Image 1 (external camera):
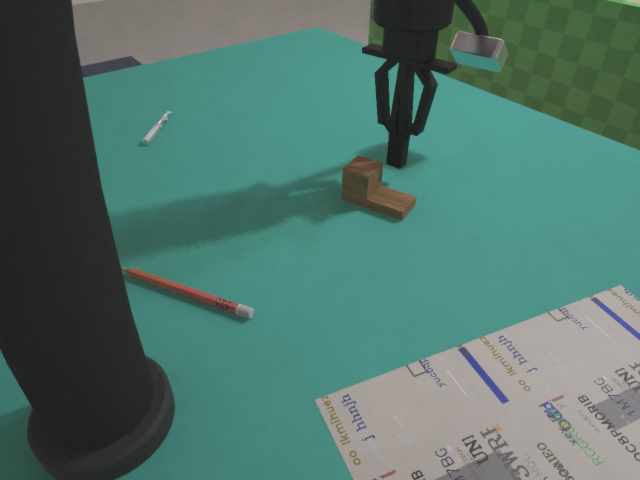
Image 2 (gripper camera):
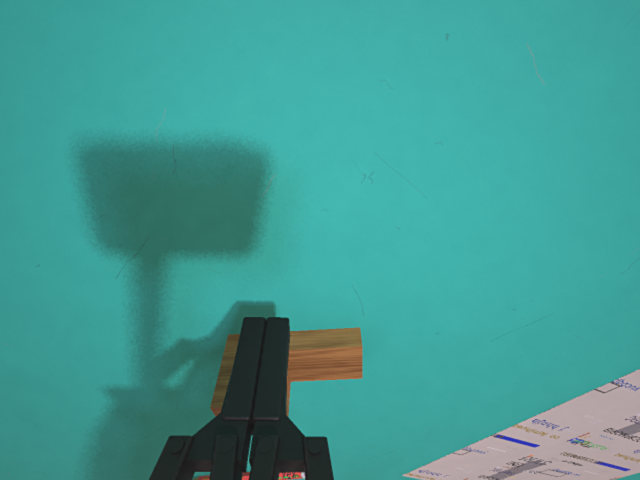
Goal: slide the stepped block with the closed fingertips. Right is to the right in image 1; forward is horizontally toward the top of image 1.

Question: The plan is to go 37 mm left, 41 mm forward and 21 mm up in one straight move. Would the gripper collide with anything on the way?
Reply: No.
